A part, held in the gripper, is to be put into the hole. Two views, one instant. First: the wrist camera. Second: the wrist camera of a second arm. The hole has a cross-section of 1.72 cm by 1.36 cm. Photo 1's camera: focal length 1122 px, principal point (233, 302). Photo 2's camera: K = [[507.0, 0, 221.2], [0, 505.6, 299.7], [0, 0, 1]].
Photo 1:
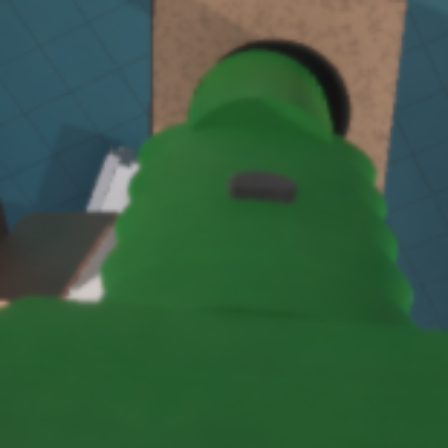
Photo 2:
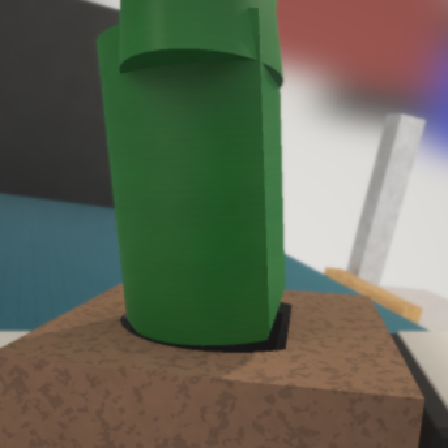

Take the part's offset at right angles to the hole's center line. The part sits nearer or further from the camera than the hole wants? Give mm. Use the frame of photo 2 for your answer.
Nearer, 1.8 mm.
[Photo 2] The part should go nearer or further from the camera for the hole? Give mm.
Further, 1.8 mm.
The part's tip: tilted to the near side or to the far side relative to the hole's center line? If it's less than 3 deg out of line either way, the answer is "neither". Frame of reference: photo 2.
neither
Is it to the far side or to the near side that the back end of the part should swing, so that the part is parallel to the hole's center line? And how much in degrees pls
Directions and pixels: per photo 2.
1 deg to the far side
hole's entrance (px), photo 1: (272, 115)
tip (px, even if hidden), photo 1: (257, 118)
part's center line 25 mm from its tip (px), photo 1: (257, 187)
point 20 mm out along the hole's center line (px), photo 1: (280, 182)
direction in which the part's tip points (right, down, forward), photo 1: [0.02, -0.43, 0.90]
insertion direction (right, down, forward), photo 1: [-0.01, -0.50, 0.86]
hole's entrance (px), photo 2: (225, 318)
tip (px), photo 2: (224, 314)
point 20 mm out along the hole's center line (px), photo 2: (234, 85)
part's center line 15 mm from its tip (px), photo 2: (213, 135)
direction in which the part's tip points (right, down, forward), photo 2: [0.06, 0.97, 0.25]
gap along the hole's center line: 0.09 cm
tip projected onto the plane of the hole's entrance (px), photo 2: (223, 324)
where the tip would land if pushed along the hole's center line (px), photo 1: (257, 115)
